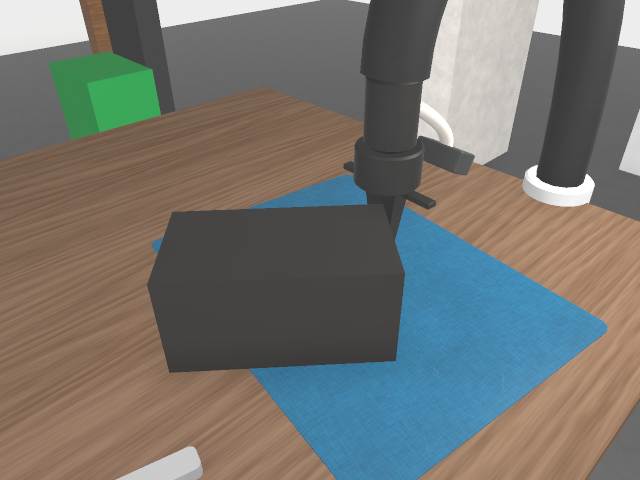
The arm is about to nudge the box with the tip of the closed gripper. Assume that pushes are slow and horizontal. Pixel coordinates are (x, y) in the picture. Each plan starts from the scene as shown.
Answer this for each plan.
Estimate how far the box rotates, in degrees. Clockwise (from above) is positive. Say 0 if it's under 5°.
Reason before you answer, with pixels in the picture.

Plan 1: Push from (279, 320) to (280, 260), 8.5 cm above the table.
Center of mass: (281, 284)
Looking along the push, its line passes 0.1 cm right of the center of mass.
That leaves almost no lever to turn it.
Answer: 0

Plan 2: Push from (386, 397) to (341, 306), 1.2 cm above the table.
Center of mass: (281, 284)
Looking along the push, its line passes 5.8 cm right of the center of mass.
Pushing on the right turns it counterclockwise.
Answer: -34

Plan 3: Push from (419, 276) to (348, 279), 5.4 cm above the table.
Center of mass: (281, 284)
Looking along the push, its line passes 0.2 cm left of the center of mass.
That leaves almost no lever to turn it.
Answer: 0
